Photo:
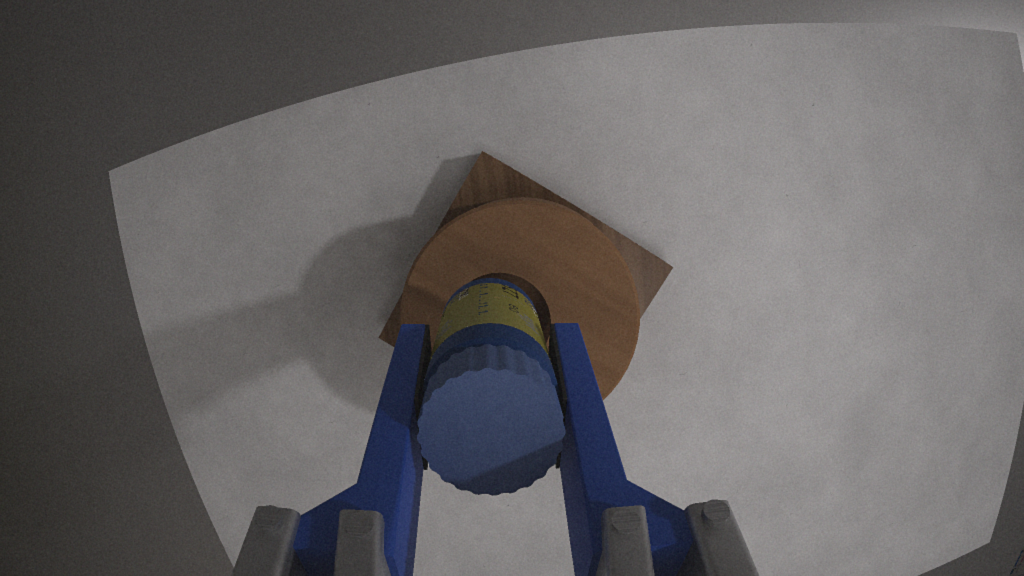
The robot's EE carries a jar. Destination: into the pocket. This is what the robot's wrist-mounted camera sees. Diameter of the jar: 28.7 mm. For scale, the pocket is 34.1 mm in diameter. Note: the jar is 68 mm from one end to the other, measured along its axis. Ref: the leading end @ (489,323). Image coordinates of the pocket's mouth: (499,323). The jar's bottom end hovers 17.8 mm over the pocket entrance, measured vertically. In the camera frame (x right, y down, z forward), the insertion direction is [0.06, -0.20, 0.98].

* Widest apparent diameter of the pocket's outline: 102 px
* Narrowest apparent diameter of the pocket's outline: 97 px
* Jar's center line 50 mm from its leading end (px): (490,395)
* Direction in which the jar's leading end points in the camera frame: [-0.04, -0.24, 0.97]
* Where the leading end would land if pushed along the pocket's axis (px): (494,308)
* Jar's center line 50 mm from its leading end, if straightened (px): (466,385)
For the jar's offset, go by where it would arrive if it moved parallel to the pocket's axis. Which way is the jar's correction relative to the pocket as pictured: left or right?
Right
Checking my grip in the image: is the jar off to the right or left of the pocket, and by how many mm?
Left, 3 mm
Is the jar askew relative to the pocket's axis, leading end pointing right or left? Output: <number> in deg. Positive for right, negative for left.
-6
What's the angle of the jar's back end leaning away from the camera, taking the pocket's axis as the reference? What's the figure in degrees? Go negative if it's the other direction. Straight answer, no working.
1
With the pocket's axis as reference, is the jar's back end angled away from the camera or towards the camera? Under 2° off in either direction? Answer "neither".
neither
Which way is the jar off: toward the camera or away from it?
Toward the camera, 4 mm.
